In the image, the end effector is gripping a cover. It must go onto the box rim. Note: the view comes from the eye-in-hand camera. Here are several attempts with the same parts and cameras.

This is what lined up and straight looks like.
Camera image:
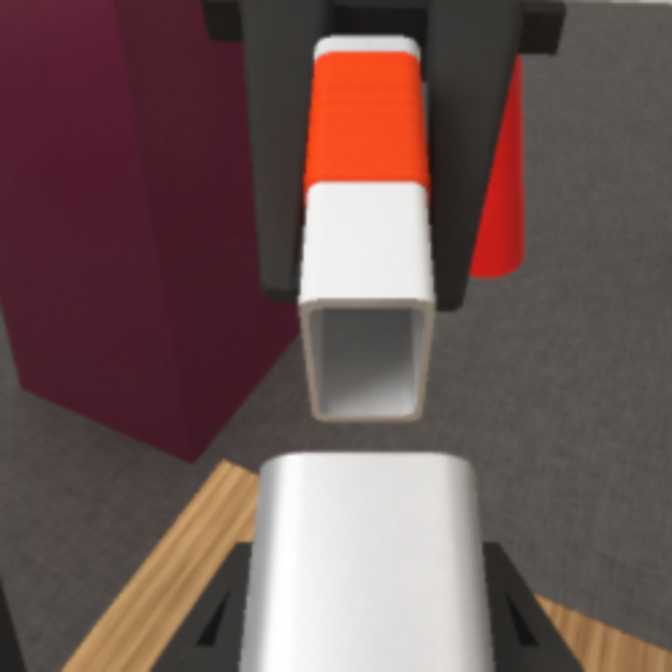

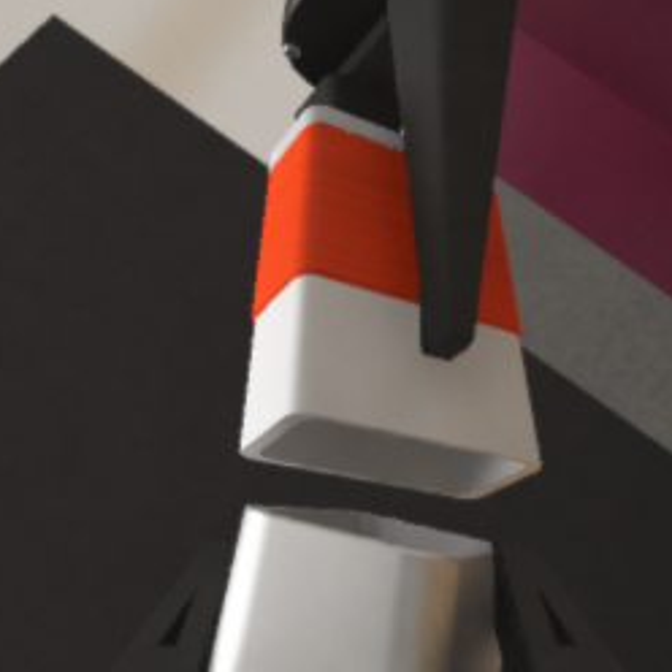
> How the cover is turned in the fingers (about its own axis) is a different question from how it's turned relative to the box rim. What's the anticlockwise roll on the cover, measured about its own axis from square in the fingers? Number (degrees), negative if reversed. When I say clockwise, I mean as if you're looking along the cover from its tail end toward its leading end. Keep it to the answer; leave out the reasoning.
17
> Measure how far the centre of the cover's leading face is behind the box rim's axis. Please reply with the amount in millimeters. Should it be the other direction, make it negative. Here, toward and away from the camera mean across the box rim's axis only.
-5.3
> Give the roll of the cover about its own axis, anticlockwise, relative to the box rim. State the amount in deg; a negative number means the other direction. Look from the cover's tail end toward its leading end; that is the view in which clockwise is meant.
-44

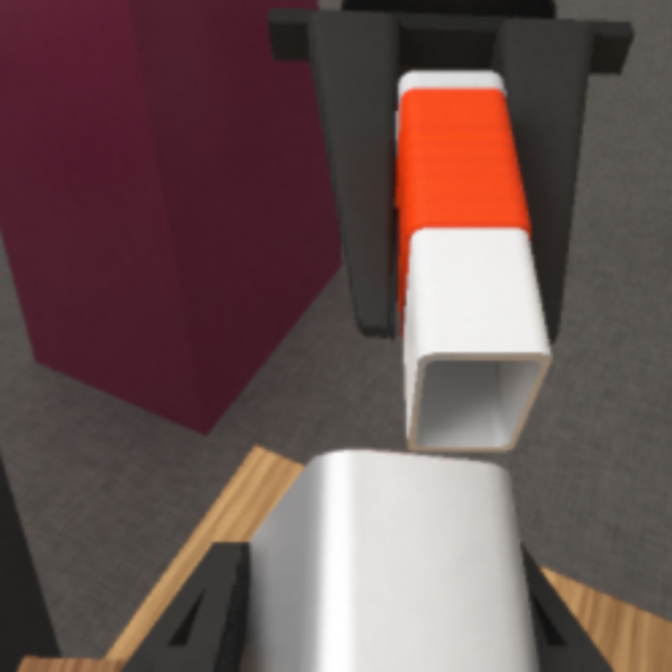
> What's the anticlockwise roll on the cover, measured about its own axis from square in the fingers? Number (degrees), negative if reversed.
-18
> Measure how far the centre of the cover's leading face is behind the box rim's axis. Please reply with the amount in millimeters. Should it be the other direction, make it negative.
-10.0
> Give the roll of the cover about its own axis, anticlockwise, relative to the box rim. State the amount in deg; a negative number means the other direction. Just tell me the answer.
-18

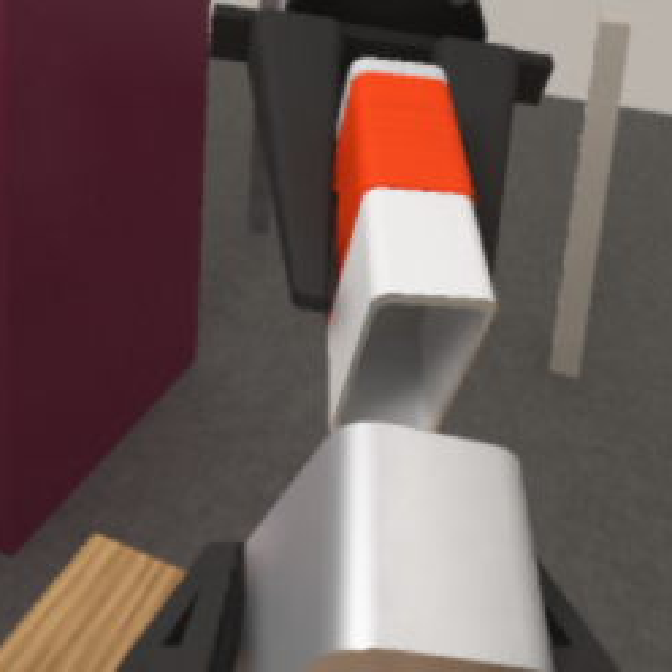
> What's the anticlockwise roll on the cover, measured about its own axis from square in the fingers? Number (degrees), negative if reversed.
-22
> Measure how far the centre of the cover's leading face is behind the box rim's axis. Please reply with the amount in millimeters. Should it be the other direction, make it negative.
-1.5
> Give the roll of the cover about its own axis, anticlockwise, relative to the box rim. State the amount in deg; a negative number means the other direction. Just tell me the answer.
-12

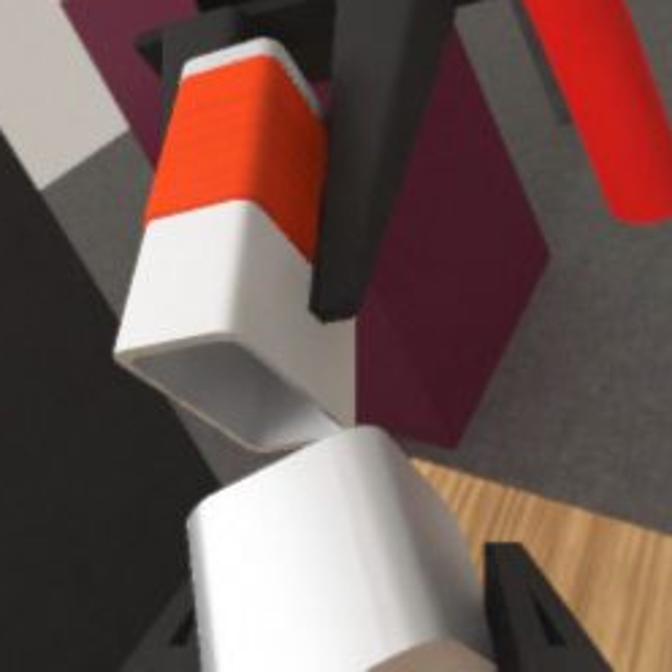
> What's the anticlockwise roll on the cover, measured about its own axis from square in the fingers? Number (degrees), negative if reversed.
19
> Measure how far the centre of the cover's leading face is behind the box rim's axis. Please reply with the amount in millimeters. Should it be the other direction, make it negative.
1.9
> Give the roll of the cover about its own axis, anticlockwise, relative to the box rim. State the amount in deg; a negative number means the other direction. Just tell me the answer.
-4

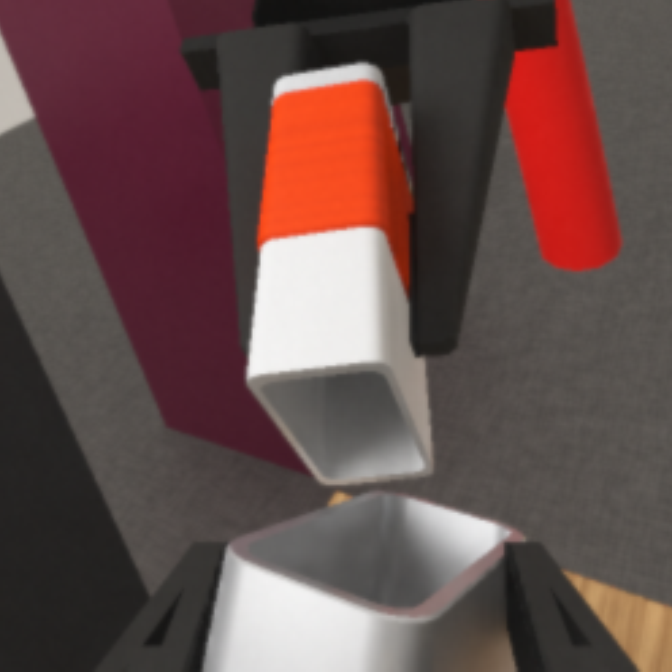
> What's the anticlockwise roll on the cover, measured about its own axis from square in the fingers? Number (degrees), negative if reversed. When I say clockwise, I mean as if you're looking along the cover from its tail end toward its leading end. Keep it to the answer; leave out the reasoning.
25
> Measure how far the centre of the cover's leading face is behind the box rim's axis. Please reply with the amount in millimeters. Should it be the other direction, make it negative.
-0.8
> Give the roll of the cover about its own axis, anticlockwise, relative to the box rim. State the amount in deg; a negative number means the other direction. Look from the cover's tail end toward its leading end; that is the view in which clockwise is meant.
11

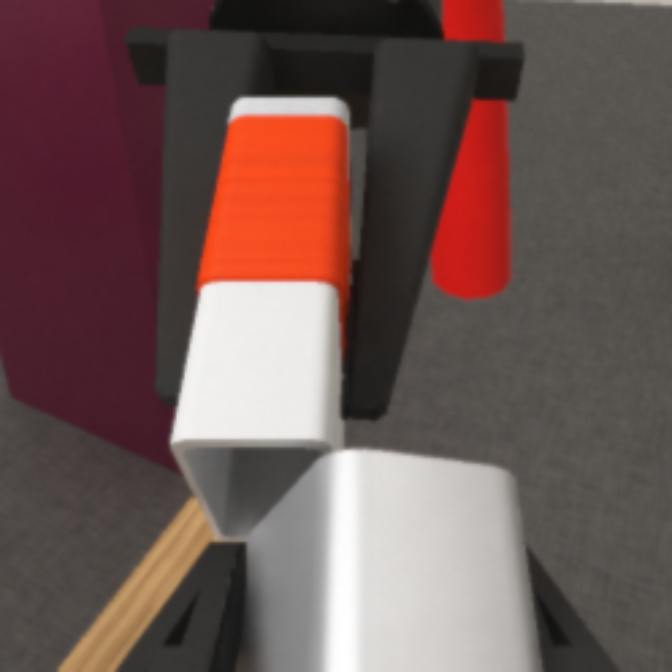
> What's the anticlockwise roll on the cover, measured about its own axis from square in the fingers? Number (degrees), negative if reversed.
-21
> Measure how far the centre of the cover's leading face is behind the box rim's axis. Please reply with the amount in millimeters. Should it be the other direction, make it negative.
1.1
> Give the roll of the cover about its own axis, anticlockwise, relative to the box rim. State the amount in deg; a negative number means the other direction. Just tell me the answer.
-21

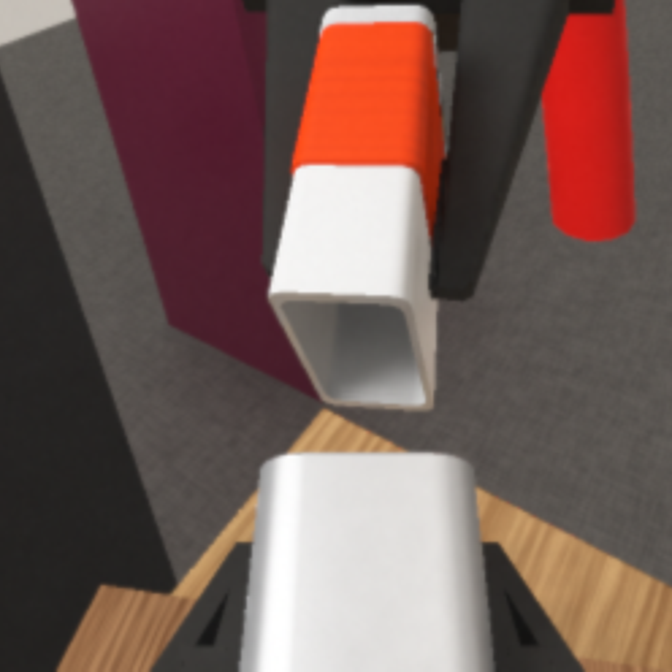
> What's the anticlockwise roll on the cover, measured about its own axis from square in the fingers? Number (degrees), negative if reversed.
0
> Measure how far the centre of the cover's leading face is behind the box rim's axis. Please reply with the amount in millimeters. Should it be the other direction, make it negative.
5.9
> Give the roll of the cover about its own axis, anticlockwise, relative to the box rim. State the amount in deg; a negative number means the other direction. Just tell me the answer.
-8
